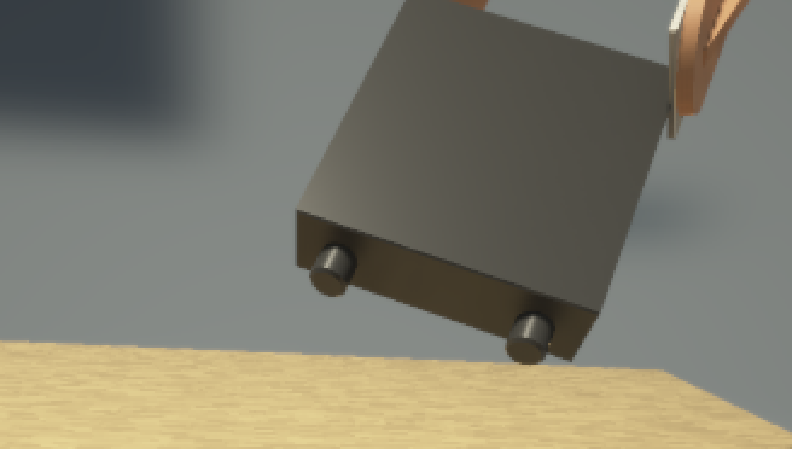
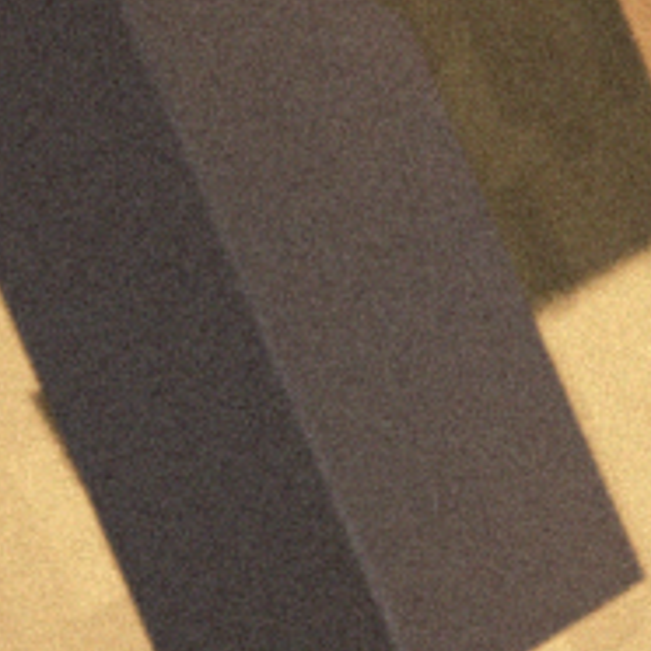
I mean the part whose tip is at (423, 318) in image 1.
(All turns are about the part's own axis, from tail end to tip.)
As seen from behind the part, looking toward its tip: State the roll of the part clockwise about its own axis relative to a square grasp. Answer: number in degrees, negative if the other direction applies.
-25
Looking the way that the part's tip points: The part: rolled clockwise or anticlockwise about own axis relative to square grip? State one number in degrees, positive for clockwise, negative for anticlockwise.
-25
